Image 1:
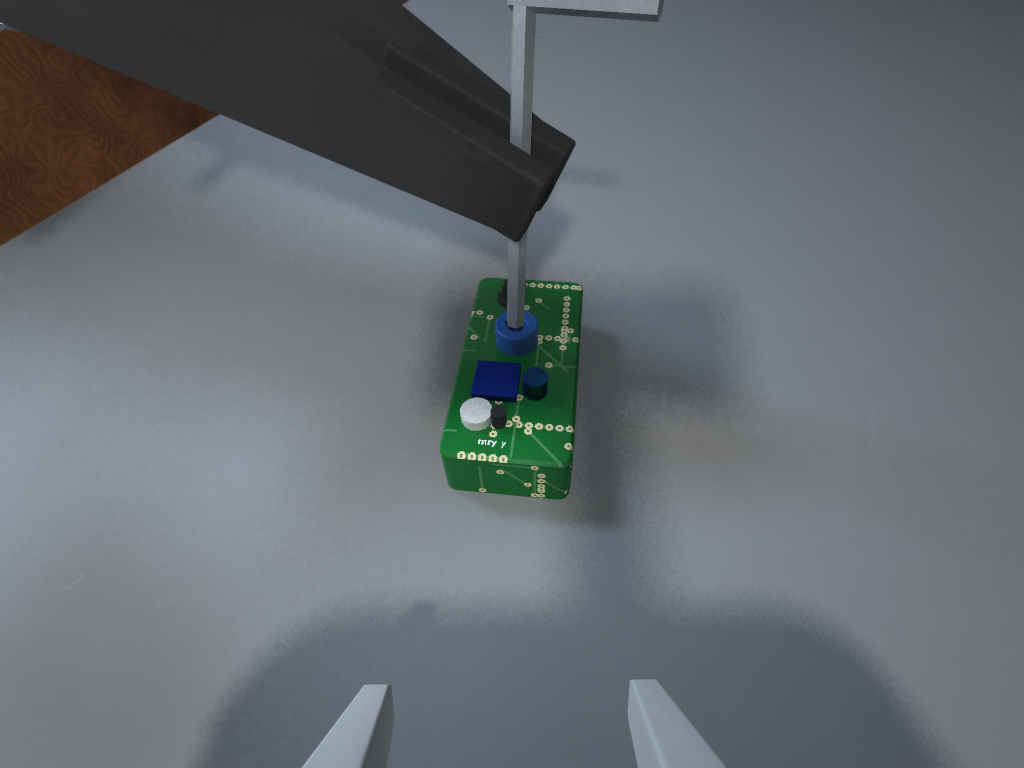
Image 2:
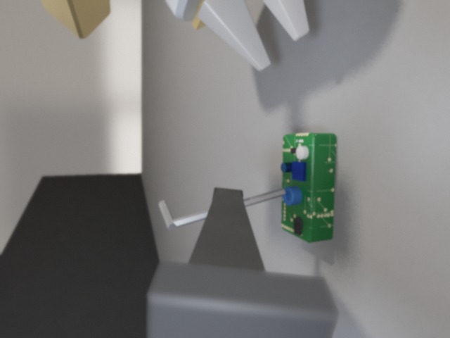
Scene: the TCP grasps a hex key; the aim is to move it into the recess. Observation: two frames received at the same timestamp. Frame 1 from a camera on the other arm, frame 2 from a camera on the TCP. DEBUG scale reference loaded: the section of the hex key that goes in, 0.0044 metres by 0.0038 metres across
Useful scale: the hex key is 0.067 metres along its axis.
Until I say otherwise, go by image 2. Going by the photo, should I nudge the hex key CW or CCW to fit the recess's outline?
Nudge it 16° CCW.
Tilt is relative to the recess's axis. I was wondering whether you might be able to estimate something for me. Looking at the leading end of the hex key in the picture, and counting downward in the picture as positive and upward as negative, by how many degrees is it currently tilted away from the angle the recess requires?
-11°
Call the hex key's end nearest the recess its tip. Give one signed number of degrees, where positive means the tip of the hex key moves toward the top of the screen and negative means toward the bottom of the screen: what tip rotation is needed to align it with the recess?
-11
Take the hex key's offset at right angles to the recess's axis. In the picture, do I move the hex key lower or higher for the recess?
Move it lower in the picture.
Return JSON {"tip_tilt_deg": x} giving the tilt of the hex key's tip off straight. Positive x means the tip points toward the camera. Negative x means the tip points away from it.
{"tip_tilt_deg": 4}
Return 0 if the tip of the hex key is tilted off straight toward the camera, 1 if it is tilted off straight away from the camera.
0
